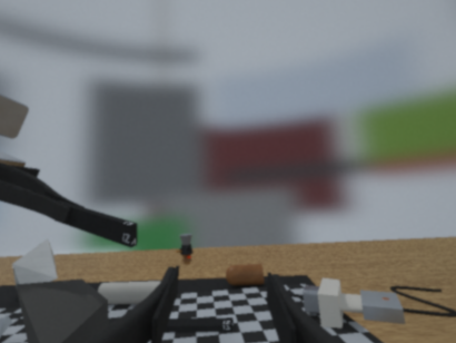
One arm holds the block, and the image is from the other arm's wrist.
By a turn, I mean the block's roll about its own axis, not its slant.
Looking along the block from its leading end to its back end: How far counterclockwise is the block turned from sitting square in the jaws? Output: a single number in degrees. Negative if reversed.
15
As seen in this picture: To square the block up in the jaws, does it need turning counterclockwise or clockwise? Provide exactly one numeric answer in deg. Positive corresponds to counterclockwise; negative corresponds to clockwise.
-15
